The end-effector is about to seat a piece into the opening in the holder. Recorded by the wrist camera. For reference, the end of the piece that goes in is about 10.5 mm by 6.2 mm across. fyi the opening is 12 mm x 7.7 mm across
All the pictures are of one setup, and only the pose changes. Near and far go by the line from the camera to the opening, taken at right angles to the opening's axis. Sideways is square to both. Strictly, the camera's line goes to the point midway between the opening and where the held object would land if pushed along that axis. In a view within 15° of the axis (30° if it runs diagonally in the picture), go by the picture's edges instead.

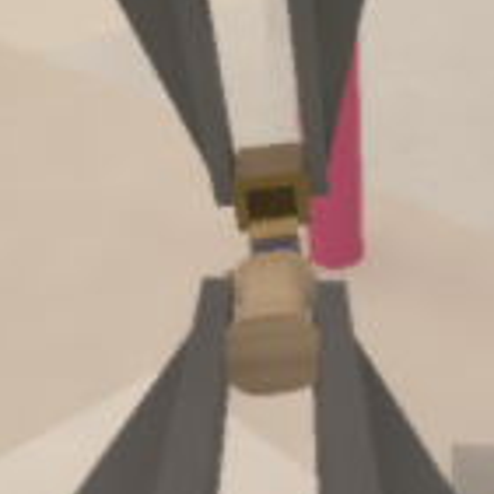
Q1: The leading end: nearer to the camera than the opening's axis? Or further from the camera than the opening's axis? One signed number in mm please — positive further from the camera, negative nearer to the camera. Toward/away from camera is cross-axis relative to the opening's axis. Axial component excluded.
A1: +0.9
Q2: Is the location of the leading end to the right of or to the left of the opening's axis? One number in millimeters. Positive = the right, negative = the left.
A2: +1.4
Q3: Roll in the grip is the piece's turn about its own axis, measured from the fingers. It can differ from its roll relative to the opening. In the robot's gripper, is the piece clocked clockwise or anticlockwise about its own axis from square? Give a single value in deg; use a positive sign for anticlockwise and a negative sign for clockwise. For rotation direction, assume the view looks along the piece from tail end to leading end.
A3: +10.6
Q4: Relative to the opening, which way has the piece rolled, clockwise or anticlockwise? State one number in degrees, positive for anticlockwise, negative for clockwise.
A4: +2.1

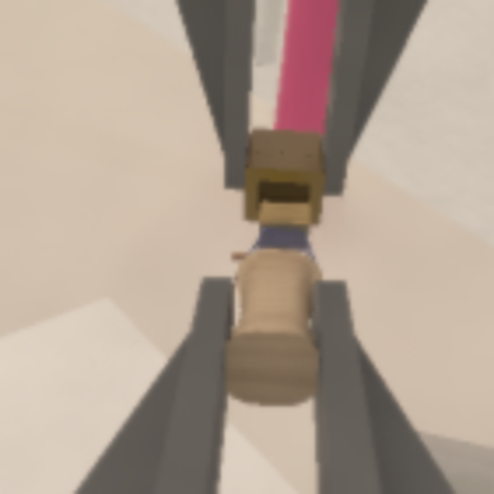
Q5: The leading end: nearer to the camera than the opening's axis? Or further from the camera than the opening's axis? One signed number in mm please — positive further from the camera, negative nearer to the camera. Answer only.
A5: -0.2
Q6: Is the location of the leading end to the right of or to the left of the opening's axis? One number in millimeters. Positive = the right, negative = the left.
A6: +0.6
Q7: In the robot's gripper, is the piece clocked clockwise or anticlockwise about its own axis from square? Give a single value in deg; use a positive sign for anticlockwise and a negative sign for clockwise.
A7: -0.1
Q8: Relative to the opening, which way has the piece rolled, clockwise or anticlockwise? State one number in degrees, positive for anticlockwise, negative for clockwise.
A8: +2.5
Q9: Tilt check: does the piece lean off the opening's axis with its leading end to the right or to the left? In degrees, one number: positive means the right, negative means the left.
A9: +2.2

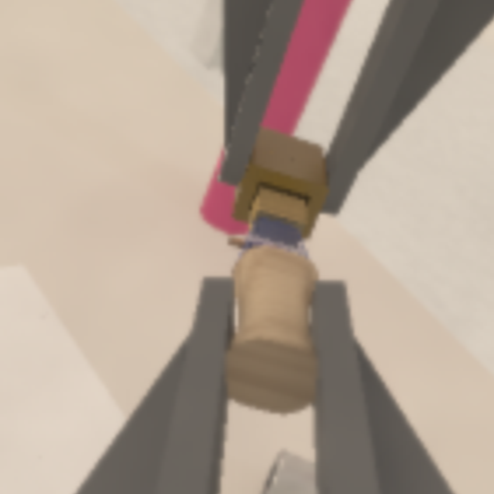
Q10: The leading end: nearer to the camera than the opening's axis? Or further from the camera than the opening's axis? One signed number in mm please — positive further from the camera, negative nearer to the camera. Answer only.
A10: +0.4
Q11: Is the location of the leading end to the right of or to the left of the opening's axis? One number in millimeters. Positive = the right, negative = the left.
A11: -0.3
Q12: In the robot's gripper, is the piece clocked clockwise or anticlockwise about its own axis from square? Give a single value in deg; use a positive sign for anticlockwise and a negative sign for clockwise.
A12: -16.7
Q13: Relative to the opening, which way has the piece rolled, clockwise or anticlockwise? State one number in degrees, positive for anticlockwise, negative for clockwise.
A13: 0.0
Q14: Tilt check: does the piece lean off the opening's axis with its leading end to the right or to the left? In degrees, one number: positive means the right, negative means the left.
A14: +0.3

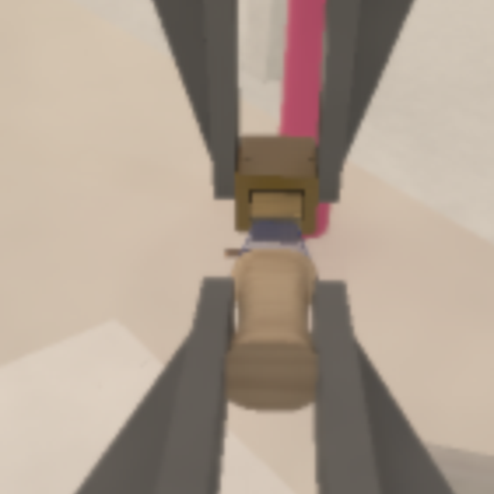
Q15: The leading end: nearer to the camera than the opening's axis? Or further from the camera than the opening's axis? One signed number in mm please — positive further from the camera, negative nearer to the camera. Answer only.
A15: 0.0
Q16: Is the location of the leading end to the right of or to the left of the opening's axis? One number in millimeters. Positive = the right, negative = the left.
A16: 0.0
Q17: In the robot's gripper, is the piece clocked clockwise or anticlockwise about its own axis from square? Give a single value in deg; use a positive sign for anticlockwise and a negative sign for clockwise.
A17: 0.0
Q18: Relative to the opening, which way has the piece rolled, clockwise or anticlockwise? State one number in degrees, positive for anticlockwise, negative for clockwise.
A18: 0.0
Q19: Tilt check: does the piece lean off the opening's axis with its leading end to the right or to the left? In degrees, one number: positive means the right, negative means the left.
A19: 0.0

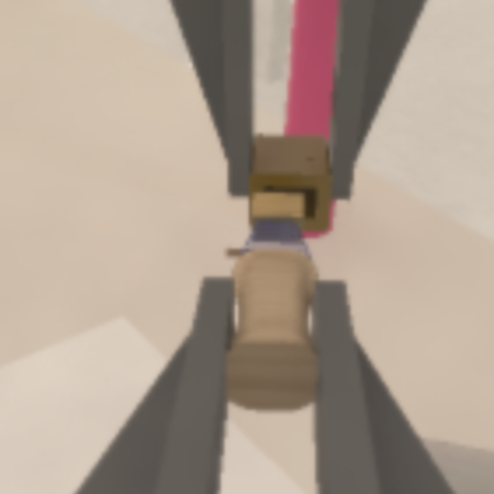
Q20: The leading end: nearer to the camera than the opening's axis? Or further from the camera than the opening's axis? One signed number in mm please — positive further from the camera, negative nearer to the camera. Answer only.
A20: -1.6
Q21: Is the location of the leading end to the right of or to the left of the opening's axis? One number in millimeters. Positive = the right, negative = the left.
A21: -2.7
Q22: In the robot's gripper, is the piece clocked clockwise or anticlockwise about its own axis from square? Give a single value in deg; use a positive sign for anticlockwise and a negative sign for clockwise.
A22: 0.0
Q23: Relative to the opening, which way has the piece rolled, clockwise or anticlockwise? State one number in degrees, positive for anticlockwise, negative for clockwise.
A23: 0.0
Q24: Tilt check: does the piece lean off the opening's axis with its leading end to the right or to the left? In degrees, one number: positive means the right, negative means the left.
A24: +0.2

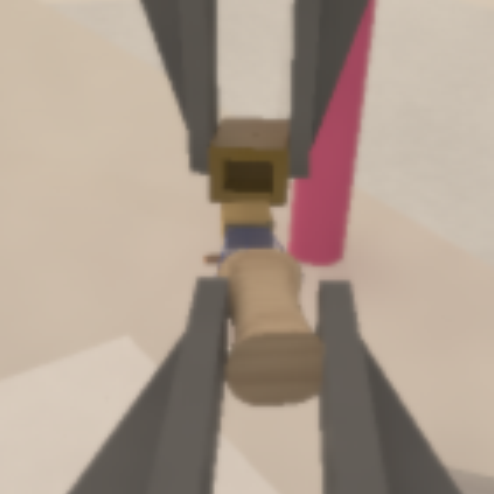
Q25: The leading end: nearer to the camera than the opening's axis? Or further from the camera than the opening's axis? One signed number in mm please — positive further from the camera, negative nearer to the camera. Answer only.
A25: +4.7
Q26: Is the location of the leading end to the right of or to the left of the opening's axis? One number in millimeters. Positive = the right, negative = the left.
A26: +1.4
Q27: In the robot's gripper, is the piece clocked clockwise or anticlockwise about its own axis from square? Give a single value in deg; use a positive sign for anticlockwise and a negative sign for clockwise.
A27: -0.1
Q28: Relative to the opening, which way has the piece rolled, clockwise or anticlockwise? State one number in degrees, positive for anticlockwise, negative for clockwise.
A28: 0.0
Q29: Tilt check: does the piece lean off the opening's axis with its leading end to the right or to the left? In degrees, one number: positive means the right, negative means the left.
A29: -10.6

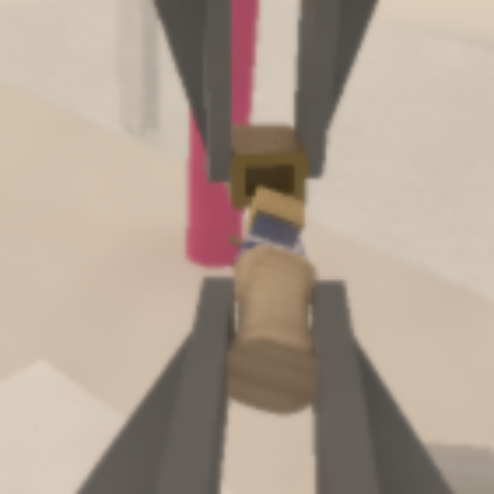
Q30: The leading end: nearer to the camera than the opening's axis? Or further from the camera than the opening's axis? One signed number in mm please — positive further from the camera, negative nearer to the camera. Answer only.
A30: -1.1
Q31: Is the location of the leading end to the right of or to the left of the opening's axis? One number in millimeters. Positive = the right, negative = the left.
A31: -1.0
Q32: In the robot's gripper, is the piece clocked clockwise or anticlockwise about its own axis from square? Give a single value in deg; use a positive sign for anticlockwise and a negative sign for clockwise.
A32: -19.5
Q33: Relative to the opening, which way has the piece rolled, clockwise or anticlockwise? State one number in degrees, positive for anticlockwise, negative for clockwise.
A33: -19.5
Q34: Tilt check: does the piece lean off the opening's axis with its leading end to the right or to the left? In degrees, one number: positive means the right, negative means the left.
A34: +10.9

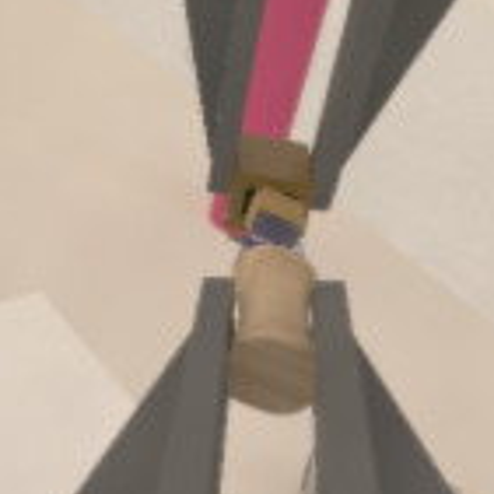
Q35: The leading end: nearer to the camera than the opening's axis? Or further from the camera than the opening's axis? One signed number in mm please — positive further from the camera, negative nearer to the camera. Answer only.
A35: -0.9
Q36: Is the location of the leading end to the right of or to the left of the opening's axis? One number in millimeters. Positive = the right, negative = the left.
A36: +1.5
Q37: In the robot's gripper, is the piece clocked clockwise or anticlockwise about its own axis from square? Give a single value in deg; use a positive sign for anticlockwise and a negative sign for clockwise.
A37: -24.5
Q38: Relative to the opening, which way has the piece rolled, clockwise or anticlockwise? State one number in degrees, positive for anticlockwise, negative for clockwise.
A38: -14.6
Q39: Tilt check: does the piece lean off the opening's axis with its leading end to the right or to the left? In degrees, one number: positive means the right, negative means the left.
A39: +2.0
